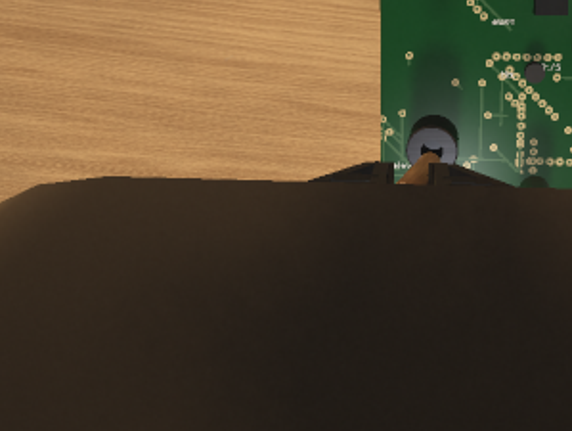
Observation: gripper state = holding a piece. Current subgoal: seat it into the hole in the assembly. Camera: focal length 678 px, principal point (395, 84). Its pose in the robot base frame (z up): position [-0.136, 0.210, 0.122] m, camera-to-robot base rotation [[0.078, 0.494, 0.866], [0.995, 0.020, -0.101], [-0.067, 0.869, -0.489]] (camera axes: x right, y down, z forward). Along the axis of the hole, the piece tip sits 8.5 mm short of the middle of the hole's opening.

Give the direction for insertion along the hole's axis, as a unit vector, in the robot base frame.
[0.76, 0.00, -0.66]

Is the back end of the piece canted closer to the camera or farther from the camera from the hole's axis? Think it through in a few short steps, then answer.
Tip at (430, 163)
20 mm back along its center line: (414, 183)
If it were straight, that would be at (424, 198)
The difference has a component of 12.3 px closer to the camera
At about 5.3 px/mm, that's 12.3 / 5.3 = 2.3 mm
Its back end leans asin(2.3 / 20) = 7° that way, so its tip points farther from the camera
So: Closer

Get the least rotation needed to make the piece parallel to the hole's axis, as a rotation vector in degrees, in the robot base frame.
[-3, 8, -4]

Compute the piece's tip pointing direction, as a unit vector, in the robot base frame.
[0.83, 0.09, -0.55]

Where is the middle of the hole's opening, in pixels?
(431, 151)

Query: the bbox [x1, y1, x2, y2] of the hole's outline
[420, 140, 443, 162]

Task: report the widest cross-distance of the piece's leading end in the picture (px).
23 px

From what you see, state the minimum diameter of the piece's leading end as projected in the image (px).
22 px

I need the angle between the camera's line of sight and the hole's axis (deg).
17°

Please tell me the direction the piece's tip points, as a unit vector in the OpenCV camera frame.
[0.19, -0.06, 0.98]

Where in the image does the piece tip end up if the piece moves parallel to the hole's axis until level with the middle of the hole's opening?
(432, 151)

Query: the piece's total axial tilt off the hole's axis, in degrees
9°
